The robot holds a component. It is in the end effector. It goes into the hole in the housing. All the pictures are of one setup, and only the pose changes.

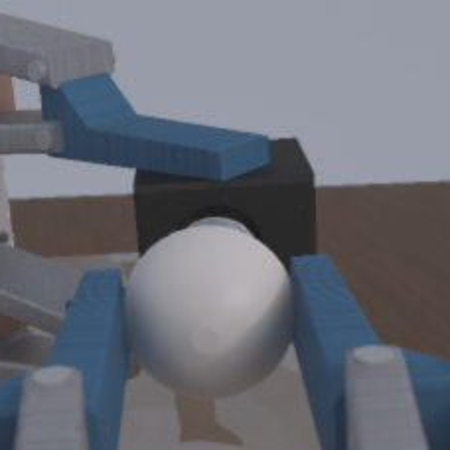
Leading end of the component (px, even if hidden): (216, 257)
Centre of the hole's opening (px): (217, 248)
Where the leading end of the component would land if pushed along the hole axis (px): (215, 247)

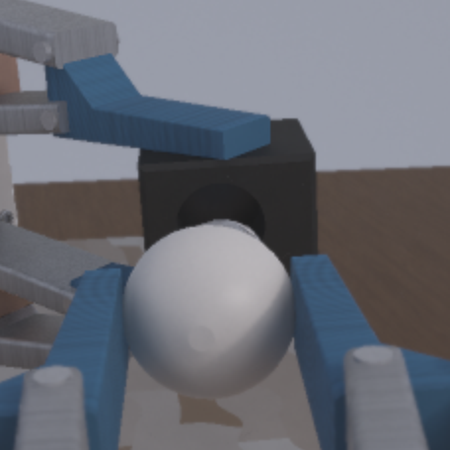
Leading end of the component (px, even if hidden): (223, 260)
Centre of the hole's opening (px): (220, 226)
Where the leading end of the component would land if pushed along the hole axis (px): (221, 240)

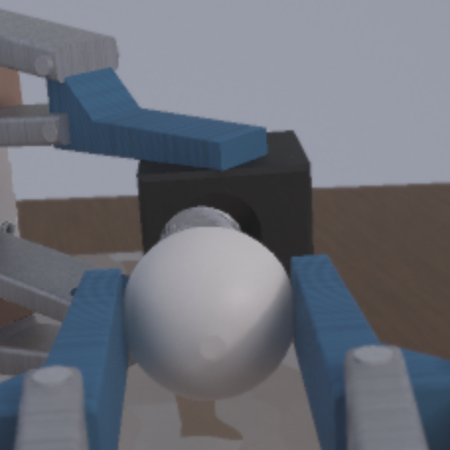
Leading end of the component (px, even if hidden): (201, 246)
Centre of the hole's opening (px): (217, 235)
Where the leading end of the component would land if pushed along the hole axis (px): (199, 223)

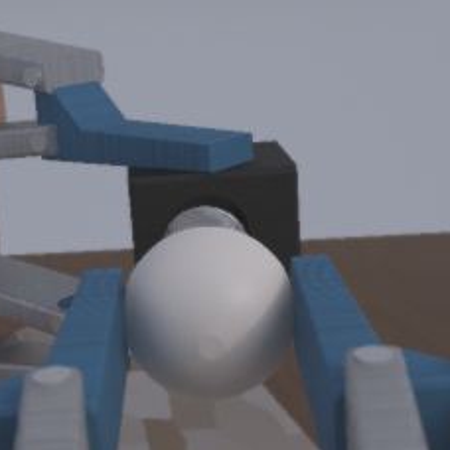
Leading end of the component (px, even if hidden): (204, 246)
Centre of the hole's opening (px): (207, 237)
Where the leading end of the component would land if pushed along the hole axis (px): (198, 223)

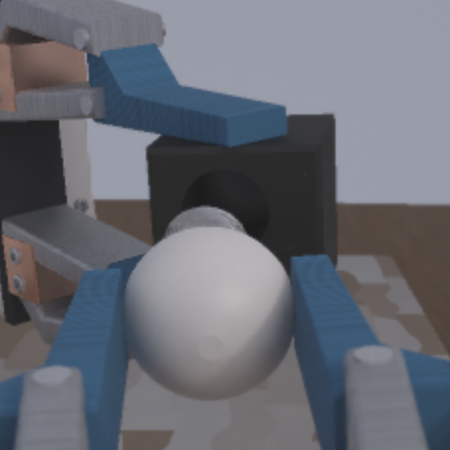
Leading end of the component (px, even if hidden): (204, 246)
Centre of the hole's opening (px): (224, 213)
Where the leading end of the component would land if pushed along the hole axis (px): (217, 227)

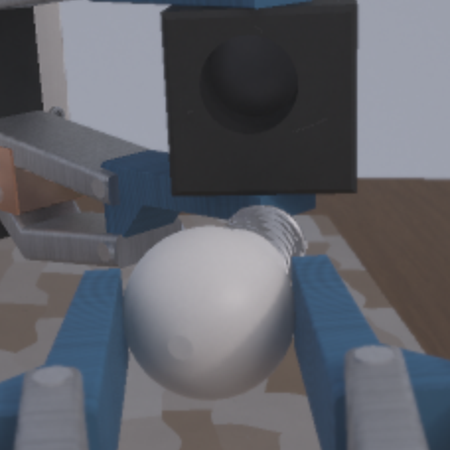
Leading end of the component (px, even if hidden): (265, 245)
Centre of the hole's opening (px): (248, 85)
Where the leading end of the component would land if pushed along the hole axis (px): (266, 239)
